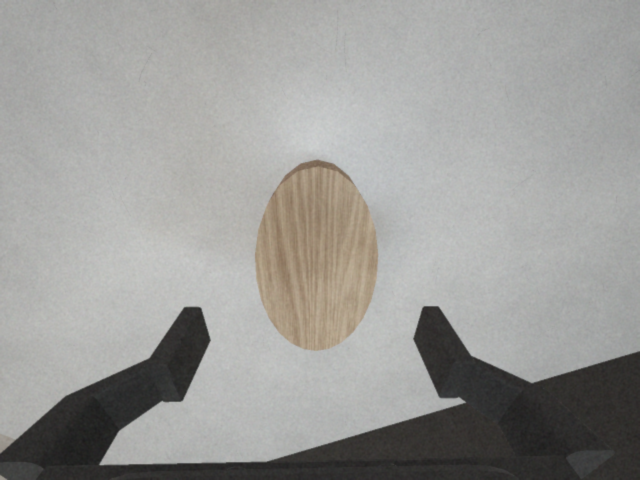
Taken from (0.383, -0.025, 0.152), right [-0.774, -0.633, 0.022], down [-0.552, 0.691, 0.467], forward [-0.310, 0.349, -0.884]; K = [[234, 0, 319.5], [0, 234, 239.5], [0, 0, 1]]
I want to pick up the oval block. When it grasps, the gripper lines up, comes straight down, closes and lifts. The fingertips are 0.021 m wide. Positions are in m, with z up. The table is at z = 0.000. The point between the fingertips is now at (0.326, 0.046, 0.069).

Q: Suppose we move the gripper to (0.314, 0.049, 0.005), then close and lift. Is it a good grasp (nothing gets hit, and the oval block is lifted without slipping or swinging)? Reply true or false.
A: true
